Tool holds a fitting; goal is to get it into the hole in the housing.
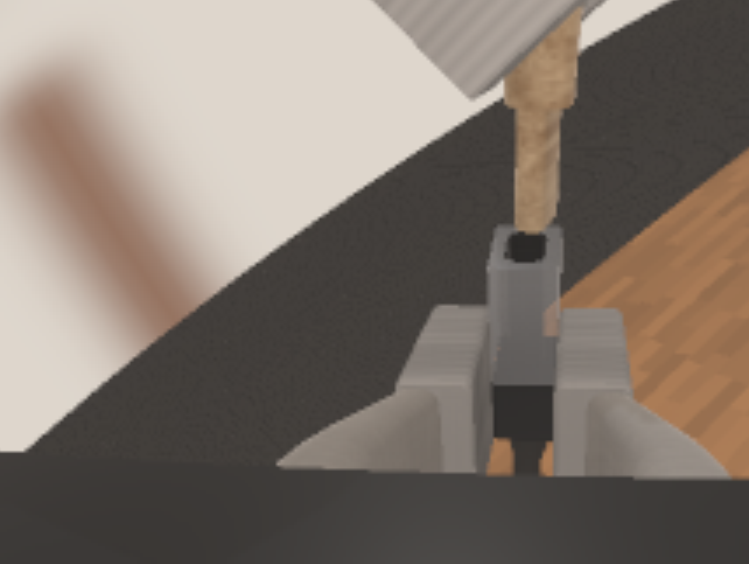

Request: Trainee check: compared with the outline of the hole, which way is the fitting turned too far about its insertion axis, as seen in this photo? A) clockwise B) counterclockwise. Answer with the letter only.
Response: A

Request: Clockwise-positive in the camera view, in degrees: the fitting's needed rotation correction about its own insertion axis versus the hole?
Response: -14°

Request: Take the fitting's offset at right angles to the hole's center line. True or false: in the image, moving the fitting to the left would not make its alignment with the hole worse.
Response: True

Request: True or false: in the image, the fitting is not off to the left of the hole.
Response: True

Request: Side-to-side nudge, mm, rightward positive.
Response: -1.3 mm

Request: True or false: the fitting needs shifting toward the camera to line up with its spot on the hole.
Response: True

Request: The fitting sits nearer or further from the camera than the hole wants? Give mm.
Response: Further, 2.2 mm.
